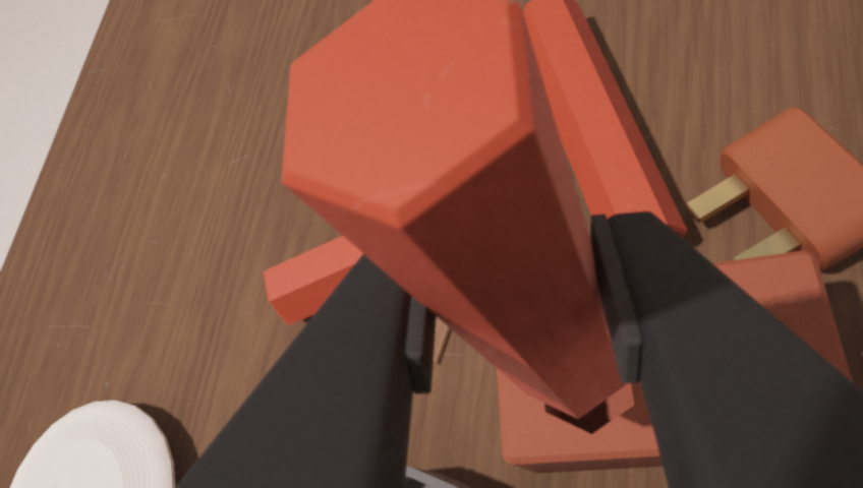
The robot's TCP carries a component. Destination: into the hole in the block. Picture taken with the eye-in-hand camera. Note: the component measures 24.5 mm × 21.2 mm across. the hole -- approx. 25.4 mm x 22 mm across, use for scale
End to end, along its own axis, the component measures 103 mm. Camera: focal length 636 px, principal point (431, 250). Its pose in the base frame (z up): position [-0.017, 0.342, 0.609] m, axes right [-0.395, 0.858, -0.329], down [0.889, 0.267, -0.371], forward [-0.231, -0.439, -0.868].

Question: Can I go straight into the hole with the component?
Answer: Yes. It's lined up and straight, so guide it straight in.
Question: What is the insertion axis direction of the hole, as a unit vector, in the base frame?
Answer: [0.00, 0.00, -1.00]
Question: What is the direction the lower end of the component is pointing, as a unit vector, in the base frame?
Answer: [0.00, 0.00, -1.00]
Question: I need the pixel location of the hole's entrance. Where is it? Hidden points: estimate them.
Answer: (585, 383)
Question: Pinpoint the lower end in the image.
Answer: (572, 363)
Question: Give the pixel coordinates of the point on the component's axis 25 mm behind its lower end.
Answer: (553, 334)
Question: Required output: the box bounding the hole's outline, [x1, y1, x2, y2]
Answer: [540, 337, 633, 431]
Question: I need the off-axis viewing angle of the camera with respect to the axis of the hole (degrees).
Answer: 12
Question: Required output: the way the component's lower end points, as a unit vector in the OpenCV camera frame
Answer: [0.33, 0.37, 0.87]
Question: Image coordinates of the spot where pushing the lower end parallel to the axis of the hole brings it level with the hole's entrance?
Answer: (585, 384)
